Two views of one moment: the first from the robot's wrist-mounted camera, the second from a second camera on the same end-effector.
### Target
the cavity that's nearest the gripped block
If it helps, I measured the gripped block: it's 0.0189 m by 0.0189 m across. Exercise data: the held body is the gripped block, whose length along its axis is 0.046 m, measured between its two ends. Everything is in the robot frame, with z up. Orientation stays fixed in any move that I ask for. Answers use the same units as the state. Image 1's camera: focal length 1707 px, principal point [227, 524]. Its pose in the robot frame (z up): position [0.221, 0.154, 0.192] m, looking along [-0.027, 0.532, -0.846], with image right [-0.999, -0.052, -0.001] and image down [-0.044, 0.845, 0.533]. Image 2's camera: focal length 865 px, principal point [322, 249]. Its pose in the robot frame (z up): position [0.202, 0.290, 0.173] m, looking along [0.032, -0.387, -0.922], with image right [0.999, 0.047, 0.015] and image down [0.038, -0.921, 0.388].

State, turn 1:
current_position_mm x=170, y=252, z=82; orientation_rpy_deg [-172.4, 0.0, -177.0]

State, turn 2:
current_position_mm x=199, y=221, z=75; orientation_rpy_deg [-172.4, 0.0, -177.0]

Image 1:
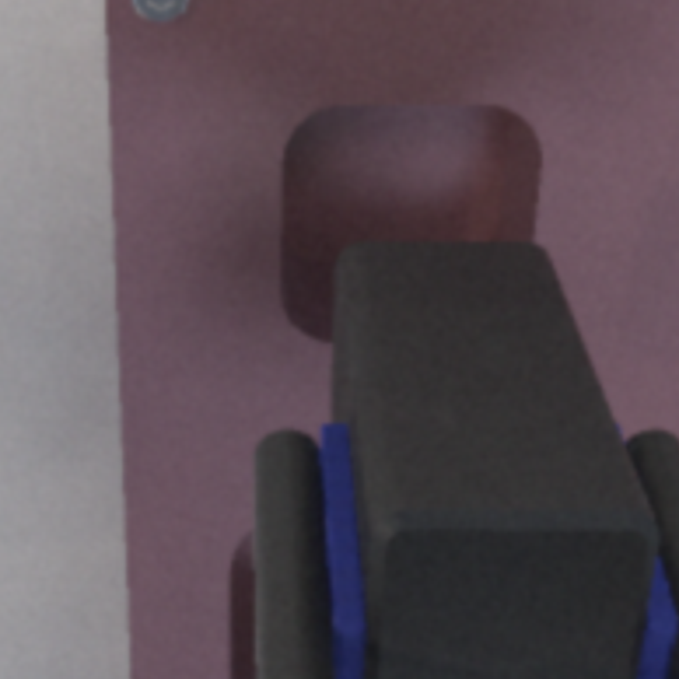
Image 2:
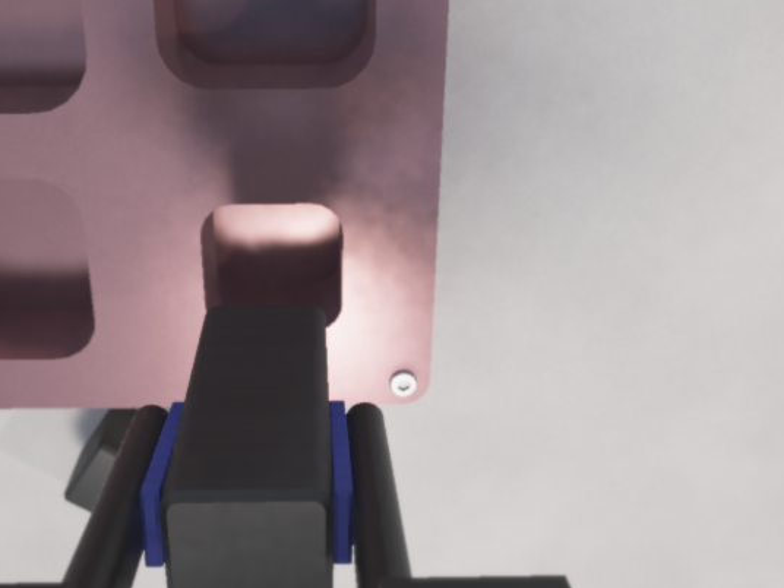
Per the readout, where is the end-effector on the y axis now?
221 mm
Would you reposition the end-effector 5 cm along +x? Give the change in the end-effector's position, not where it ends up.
x=50, y=0, z=0
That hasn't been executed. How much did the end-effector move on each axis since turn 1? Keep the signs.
x=29, y=-31, z=-7
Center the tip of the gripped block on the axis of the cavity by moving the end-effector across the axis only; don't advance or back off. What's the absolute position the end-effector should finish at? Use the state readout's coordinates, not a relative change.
x=199, y=223, z=75
